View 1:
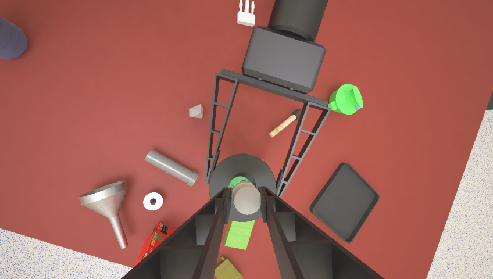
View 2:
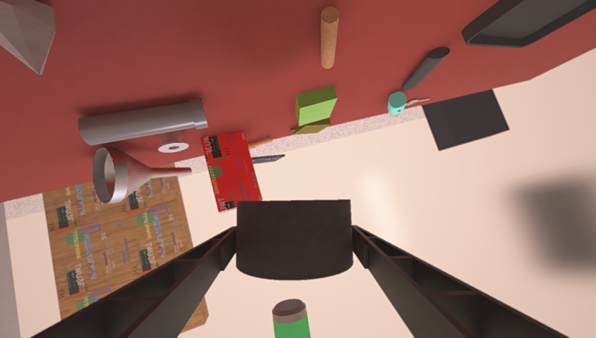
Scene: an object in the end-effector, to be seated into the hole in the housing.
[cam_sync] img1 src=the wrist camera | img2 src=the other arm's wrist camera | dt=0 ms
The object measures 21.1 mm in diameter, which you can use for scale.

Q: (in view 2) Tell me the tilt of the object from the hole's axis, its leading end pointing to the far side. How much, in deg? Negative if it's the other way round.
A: 2.3
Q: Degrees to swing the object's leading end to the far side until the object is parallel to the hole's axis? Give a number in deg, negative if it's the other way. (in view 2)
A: -2.3
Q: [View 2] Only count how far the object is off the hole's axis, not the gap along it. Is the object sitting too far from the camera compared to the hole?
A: No
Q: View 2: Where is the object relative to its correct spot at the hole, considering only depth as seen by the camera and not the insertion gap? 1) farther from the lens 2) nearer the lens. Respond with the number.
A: 2
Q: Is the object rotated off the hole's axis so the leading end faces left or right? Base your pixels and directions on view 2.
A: Left
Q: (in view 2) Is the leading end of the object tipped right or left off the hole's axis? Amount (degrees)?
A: Left, 7.6 degrees
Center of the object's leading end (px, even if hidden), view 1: (239,187)
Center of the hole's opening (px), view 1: (243,185)
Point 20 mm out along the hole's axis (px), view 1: (243,189)
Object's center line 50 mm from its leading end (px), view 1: (247,200)
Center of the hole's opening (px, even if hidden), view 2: (294,262)
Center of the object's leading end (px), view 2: (288,304)
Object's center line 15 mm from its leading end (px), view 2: (292,330)
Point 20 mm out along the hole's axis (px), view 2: (295,295)
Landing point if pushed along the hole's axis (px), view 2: (288,263)
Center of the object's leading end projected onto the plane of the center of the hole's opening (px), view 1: (239,182)
